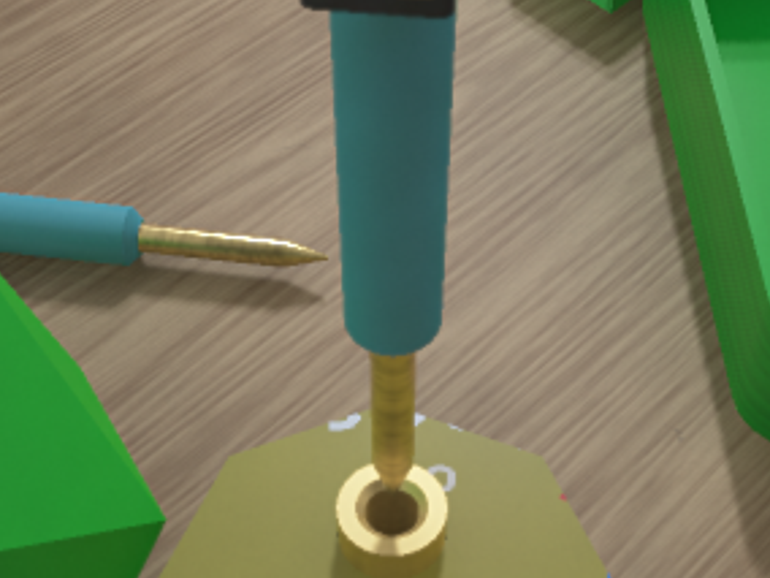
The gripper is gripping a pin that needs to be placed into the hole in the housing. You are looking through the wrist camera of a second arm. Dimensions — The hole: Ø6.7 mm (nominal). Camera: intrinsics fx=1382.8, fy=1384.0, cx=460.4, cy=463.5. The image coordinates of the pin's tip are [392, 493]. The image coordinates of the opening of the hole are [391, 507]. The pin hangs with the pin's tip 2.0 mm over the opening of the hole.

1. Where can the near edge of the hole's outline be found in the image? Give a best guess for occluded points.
[391, 531]

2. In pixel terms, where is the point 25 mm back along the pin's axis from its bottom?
[392, 369]

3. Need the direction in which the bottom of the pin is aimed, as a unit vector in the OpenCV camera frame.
[-0.04, 0.54, 0.84]

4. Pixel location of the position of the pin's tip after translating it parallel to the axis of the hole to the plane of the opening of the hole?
[392, 502]

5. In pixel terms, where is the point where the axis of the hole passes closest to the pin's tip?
[391, 498]

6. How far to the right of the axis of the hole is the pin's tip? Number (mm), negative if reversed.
0

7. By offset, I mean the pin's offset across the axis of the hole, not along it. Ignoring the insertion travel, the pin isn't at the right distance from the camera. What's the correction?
Bring it closer to the camera.
